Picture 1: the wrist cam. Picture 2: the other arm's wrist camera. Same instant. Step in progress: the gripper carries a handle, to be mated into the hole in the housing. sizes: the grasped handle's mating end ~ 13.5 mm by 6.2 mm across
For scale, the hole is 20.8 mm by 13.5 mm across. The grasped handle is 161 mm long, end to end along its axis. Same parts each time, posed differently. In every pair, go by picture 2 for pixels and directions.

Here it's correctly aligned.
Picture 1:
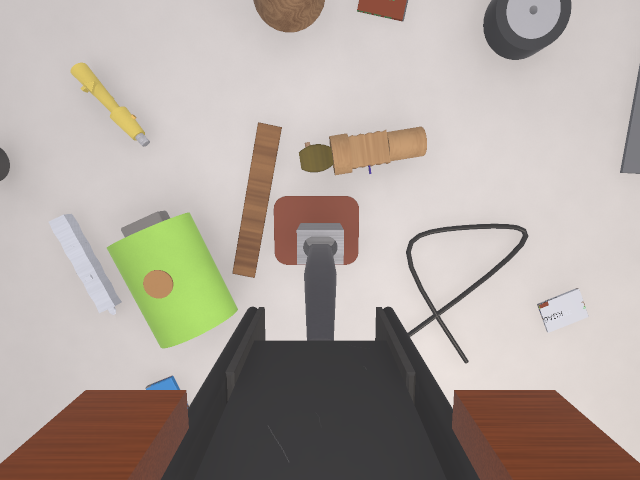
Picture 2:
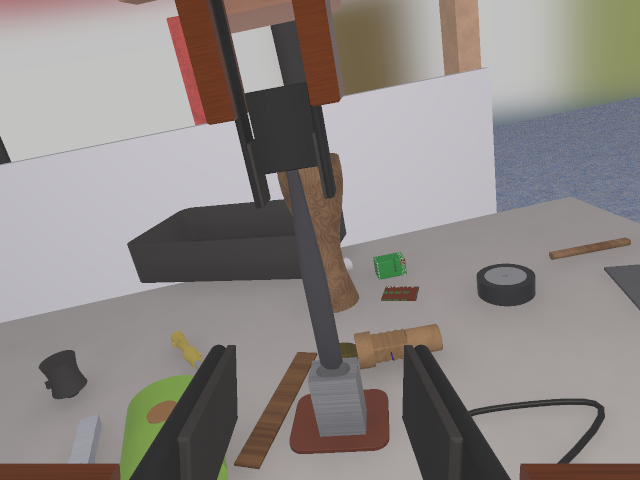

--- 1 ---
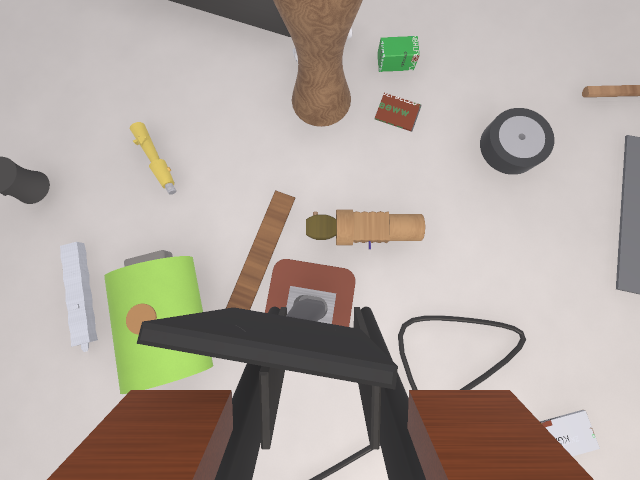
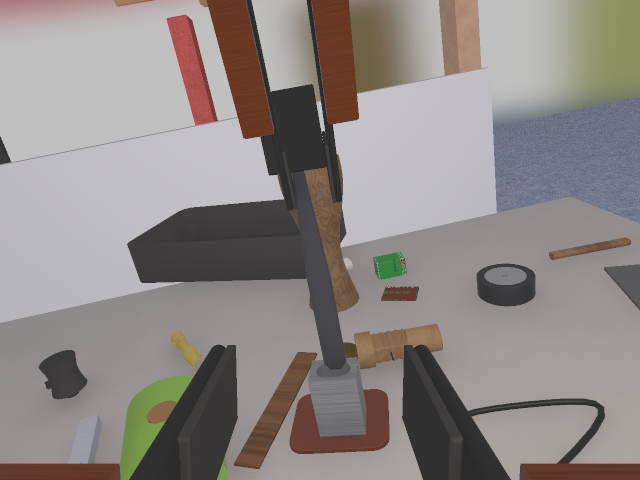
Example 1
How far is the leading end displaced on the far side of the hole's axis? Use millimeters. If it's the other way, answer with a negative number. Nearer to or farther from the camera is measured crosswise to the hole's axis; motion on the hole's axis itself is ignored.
+1.3

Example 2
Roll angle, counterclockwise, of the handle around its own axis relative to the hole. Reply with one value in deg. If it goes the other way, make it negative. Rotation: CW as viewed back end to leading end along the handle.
0

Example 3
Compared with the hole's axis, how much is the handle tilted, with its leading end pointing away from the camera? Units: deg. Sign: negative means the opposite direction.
0

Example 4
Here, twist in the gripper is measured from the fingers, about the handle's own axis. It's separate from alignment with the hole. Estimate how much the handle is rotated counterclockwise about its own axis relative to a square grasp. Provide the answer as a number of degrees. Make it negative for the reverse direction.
-9

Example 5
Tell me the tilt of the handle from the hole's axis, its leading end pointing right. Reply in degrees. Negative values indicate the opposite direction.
0

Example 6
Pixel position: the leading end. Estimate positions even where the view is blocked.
[336, 367]

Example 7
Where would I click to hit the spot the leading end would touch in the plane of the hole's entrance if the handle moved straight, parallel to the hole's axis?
[336, 367]

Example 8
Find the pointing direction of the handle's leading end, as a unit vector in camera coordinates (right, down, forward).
[0.17, 0.92, 0.36]
